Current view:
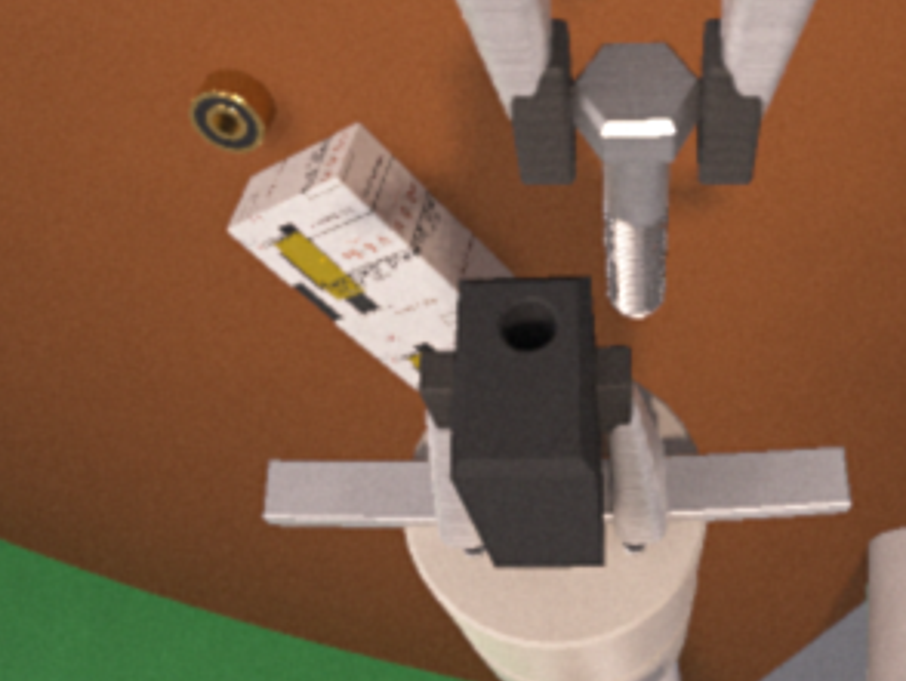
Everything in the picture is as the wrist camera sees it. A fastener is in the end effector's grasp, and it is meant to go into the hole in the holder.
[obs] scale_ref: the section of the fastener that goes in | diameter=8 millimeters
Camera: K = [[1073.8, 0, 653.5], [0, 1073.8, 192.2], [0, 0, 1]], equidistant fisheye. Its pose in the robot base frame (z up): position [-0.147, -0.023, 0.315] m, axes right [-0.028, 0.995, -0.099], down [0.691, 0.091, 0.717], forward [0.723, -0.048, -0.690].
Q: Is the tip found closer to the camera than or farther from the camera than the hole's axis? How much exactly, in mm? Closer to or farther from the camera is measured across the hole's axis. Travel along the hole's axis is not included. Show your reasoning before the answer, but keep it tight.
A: Tip at (636, 292), hole at (528, 324)
Gap along the axis ≈ 21.3 mm
Pushed straight in, it lands at (637, 359)
Its miss has a component of 45.6 px closer to the camera
Scale that way ≈ 5.66 px/mm
Offset = 45.6 / 5.66 = 8.1 mm
=> Closer, 8.1 mm
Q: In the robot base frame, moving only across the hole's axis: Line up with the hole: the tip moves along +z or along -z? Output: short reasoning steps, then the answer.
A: Move right ≈ -16.5 mm, along [-0.04, 0.97, -0.22]
Move farther from the camera ≈ 8.0 mm, along [-0.16, -0.23, -0.96]
z: -16.5 × -0.22 + 8.0 × -0.96 = -4.0 mm
=> -z
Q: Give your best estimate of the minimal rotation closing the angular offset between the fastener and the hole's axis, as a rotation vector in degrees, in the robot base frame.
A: [0, 0, 0]
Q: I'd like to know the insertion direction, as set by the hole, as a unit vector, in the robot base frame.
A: [0.99, 0.00, -0.16]
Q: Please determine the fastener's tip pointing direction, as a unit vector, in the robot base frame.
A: [0.99, 0.00, -0.16]
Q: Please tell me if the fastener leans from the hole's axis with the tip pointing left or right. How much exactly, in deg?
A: 0 degrees
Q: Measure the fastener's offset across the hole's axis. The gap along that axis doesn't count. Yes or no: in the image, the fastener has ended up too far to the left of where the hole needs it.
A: No
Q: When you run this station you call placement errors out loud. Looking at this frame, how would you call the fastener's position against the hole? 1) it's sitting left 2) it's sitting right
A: 2
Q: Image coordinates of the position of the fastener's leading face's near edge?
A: (640, 317)
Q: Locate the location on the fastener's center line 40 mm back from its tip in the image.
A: (636, 111)
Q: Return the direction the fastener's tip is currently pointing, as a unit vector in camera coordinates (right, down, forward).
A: [-0.01, 0.57, 0.82]
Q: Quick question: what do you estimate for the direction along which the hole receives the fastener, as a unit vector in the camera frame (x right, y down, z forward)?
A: [-0.01, 0.57, 0.82]
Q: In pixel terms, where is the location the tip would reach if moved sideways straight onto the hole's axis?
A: (515, 255)
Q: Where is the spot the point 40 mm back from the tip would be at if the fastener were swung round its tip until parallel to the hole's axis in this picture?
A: (636, 111)
